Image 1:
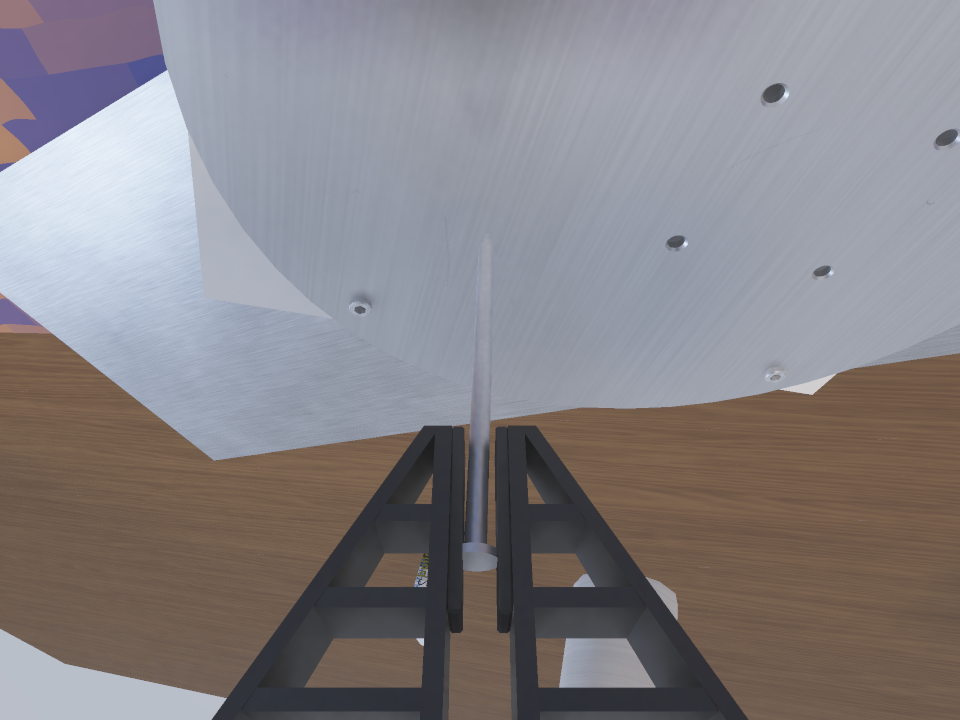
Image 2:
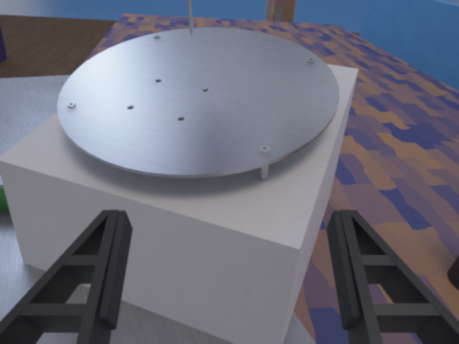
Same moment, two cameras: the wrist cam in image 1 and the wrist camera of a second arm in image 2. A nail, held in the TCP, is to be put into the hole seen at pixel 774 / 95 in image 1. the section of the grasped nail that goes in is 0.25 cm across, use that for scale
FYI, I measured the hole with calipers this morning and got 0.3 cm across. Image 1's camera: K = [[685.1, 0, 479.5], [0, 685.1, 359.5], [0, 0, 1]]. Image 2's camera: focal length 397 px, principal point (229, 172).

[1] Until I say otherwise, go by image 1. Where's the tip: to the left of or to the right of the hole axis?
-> Left
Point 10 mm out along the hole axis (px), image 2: (204, 73)
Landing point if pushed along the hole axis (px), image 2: (193, 55)
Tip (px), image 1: (487, 233)

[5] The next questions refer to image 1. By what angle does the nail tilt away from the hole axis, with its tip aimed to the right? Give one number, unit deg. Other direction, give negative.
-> +1.3

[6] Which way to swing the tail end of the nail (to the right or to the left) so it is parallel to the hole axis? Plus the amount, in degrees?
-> Right, 1.3°
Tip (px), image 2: (191, 36)
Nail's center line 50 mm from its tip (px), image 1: (475, 544)
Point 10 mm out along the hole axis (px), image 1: (793, 136)

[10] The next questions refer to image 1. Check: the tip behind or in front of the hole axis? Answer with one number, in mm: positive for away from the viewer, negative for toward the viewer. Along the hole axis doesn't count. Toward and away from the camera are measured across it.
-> +0.7

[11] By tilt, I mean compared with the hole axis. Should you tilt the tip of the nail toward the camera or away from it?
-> toward
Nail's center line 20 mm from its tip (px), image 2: (189, 3)
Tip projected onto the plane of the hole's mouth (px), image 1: (486, 179)
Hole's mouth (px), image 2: (205, 89)
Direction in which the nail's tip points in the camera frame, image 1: [0.03, -0.79, 0.62]

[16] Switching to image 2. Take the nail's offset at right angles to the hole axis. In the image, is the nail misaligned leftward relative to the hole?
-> Yes

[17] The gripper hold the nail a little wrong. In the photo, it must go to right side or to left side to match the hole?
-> Right side

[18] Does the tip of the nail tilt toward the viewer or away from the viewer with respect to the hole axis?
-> Toward

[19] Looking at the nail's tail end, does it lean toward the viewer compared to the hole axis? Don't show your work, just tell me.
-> No
